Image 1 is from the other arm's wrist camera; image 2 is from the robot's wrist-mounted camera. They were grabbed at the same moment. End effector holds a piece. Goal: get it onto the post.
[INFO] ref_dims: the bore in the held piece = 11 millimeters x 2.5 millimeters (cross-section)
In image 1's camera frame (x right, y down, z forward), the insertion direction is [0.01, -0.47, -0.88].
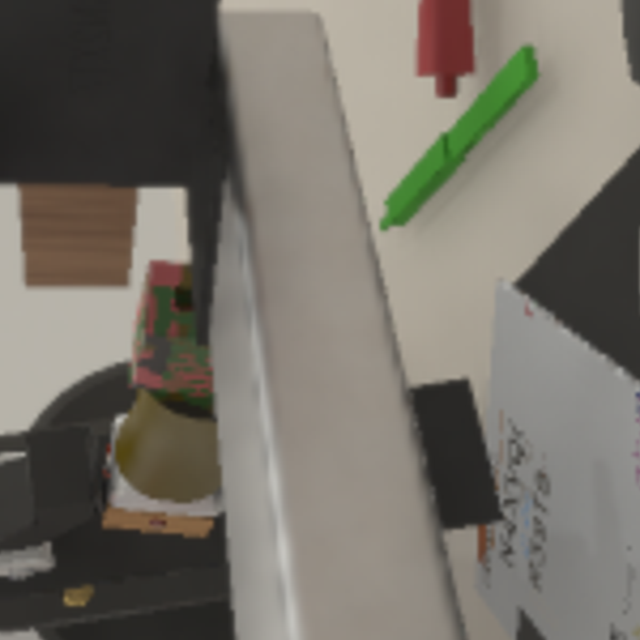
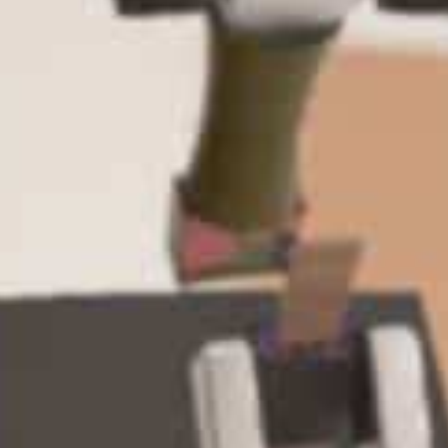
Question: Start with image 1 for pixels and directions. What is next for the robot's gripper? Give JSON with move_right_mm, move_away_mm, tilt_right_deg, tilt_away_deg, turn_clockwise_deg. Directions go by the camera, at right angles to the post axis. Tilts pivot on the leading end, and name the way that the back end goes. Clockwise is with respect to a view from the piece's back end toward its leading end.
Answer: {"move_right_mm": -15.1, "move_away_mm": -0.2, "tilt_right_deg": 2, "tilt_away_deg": 0, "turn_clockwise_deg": 4}

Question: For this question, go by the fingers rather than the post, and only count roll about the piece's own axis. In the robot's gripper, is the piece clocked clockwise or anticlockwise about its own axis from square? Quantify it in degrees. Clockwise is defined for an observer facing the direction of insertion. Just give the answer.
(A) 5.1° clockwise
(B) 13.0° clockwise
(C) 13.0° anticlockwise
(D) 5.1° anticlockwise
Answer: C
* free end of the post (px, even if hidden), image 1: (77, 281)
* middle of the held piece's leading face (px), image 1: (229, 303)
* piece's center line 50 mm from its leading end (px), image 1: (172, 452)
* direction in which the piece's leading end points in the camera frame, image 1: [0.06, -0.47, -0.88]
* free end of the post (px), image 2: (328, 241)
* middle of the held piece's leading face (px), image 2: (227, 258)
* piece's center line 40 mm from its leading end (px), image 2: (264, 63)
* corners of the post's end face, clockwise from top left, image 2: (296, 241), (359, 236), (361, 241), (297, 245)
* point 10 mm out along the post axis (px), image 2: (338, 200)
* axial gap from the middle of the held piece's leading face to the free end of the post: 0.5 mm
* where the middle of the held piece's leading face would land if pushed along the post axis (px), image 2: (227, 260)
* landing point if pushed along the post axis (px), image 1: (230, 301)

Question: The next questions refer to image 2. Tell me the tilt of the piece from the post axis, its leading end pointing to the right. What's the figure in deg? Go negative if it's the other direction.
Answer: -2.4

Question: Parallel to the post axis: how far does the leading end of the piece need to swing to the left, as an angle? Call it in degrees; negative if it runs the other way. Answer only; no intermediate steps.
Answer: -2.4
